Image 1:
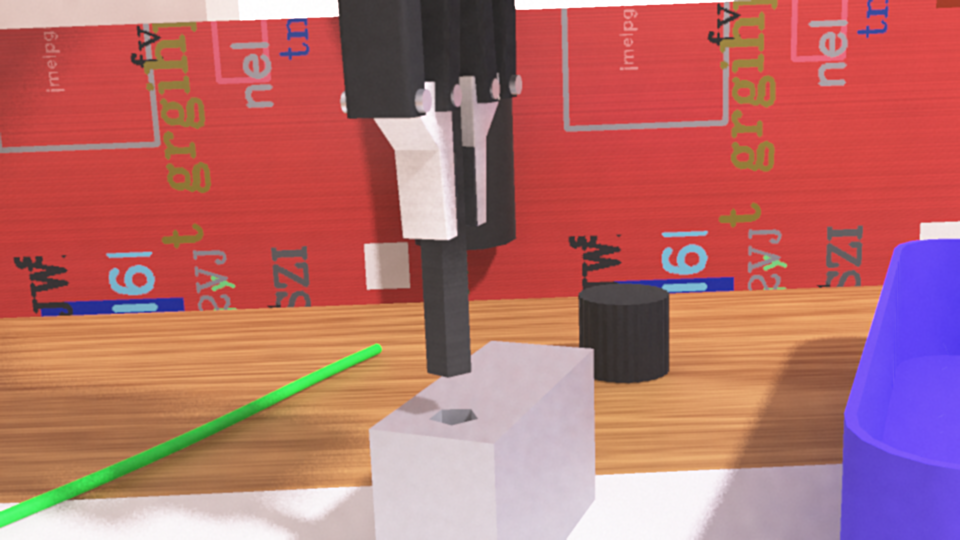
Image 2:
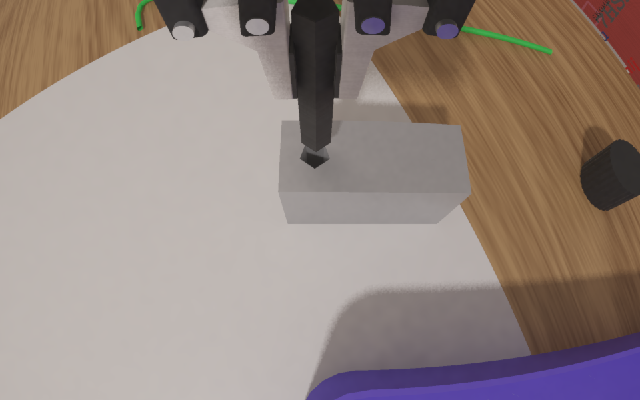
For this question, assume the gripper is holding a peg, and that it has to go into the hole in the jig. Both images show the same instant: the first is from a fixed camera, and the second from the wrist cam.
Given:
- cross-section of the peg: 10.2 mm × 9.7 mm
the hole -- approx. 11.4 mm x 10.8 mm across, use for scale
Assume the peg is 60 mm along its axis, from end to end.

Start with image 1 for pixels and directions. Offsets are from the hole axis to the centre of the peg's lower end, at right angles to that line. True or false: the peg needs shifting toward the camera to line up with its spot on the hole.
True
